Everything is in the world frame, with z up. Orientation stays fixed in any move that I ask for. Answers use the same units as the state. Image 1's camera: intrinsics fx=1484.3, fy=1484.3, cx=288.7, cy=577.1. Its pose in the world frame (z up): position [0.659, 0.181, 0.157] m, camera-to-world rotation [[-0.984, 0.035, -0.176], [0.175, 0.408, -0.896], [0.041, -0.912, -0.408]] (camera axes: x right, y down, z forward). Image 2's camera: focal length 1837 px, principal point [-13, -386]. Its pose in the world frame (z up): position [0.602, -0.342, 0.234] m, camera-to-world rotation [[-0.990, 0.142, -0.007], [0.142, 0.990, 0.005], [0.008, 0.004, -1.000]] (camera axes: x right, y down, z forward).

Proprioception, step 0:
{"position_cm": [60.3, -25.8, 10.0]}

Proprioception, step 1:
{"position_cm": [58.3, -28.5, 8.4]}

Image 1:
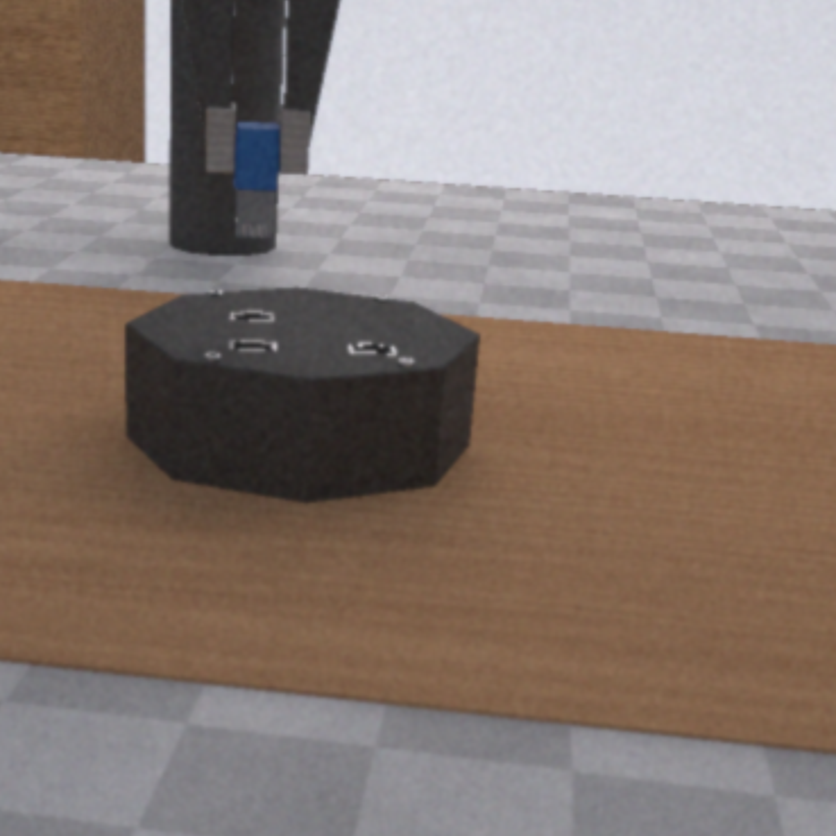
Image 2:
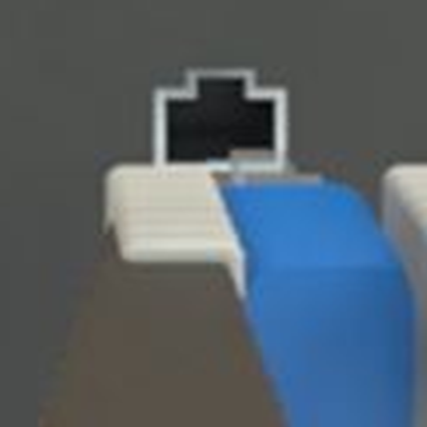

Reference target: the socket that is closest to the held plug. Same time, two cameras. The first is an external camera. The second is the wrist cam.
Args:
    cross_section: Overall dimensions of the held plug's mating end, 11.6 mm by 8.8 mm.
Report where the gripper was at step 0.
[60.3, -25.8, 10.0]

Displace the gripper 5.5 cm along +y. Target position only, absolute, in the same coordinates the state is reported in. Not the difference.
[58.3, -23.0, 8.4]
